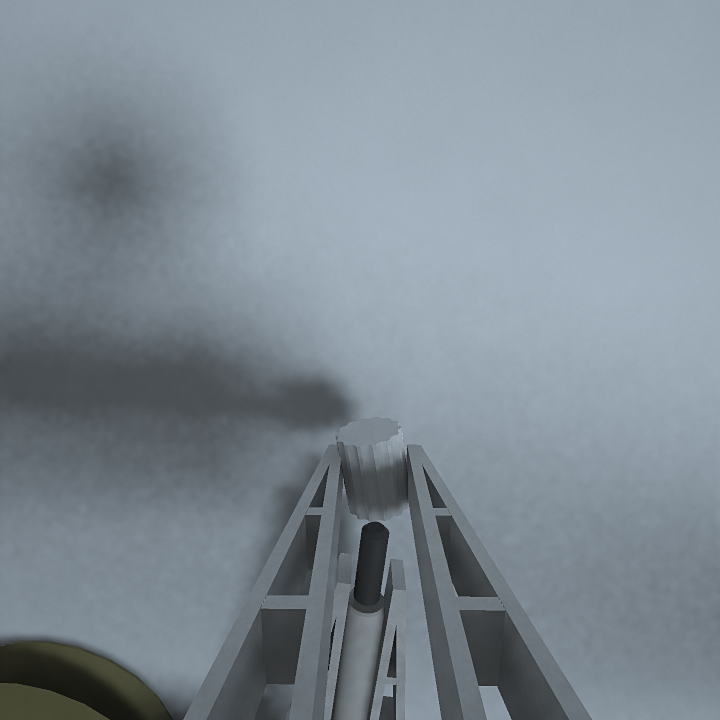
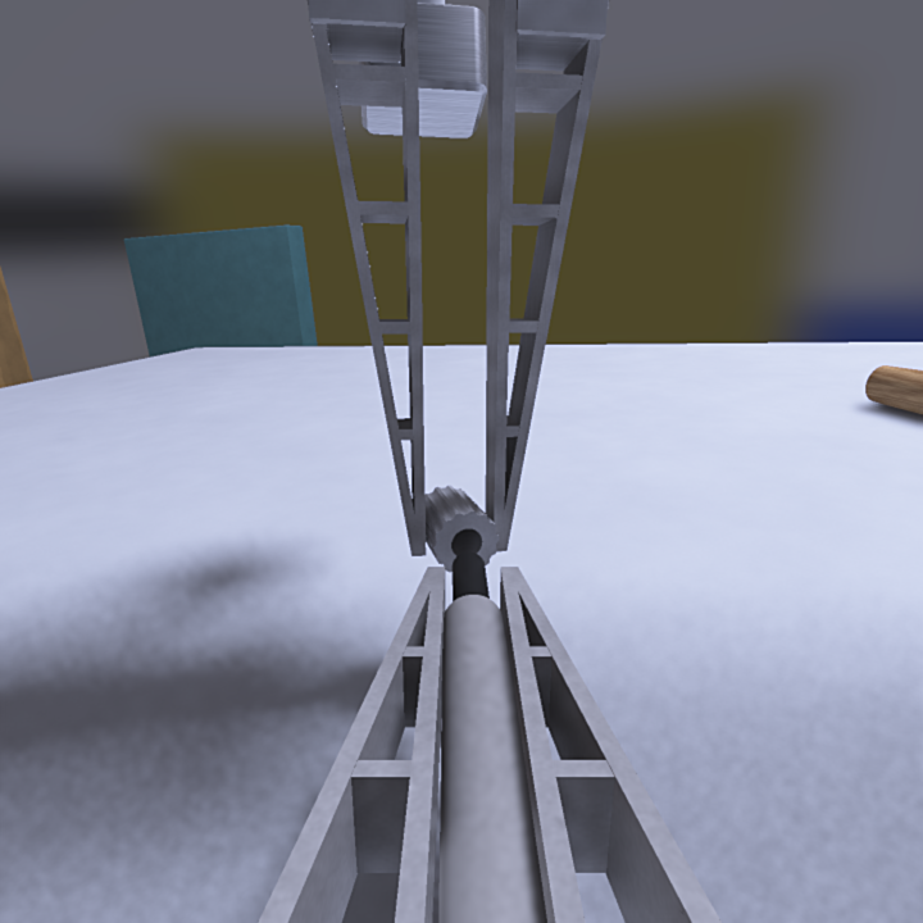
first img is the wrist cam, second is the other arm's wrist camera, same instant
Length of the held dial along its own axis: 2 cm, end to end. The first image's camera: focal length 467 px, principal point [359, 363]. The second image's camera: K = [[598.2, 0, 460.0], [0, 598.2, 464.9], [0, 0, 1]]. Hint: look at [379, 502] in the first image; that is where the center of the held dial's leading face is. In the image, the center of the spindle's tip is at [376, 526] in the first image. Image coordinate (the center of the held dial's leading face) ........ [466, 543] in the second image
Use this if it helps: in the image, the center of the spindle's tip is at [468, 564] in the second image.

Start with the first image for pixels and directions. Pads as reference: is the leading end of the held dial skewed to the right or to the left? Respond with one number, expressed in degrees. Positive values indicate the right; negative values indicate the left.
+9
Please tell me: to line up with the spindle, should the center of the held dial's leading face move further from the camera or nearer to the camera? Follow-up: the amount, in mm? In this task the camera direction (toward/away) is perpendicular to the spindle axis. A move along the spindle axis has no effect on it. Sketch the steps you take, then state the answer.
The first image: leading end at [379, 502], spindle at [376, 526]
The second image: leading end at [466, 543], spindle at [468, 564]
Let g be the gap along the axis, d the offset away from the first image's camera, and s the offset to the right in the first image
s ≈ 0.1 mm
In the first image it looks 5.9 mm out along the axis: 0.82 g + 0.58 d = 5.9
In the second image it looks 4.7 mm out along the axis: 0.44 g - 0.9 d + 0.03 s = 4.7
Solving: g = 8.1 mm, d = -1.3 mm
Answer: Further, 1.3 mm
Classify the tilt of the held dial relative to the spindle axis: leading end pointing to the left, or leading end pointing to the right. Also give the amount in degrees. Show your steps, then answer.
Leading end at [379, 502]
10 mm back along its center line: [373, 466]
If it were straight, that would be at [384, 466]
The difference has a component of 10.6 px to the left
At about 4.12 px/mm, that's 10.6 / 4.12 = 2.6 mm
Its tail end leans asin(2.6 / 10) = 15° that way, so its leading end points to the right
Answer: Right, 15°
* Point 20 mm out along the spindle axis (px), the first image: [385, 457]
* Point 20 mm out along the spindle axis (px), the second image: [465, 529]
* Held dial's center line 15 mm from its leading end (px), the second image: [449, 520]
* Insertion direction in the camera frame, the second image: [0.02, 0.28, -0.96]
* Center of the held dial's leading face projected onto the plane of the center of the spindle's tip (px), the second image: [468, 558]
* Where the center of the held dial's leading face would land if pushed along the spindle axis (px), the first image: [375, 530]
